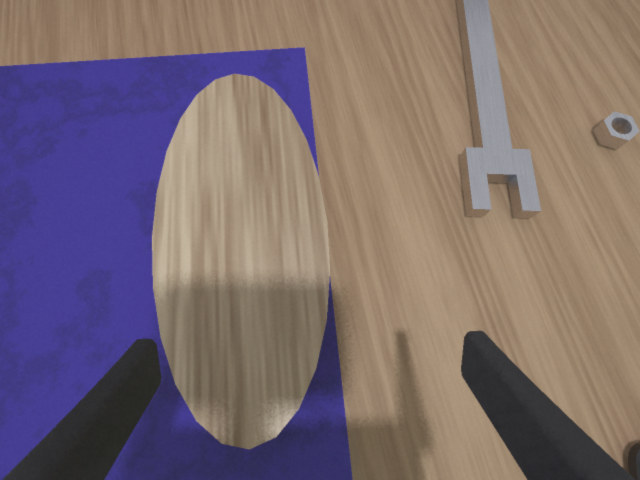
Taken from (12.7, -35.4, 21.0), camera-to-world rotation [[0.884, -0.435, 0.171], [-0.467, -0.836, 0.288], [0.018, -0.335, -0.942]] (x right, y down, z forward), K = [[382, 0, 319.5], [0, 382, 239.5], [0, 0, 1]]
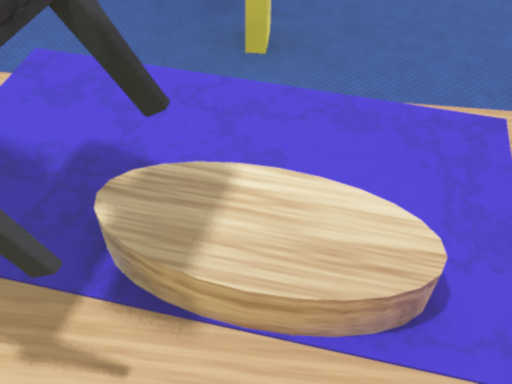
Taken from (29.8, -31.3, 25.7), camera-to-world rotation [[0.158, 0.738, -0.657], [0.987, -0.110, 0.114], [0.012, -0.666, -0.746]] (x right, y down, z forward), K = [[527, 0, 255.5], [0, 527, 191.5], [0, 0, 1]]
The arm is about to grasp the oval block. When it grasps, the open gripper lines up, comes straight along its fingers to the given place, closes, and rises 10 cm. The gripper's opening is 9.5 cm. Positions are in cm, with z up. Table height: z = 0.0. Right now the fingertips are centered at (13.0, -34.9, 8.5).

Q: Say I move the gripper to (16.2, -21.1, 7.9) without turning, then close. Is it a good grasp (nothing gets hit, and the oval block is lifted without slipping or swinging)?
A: No
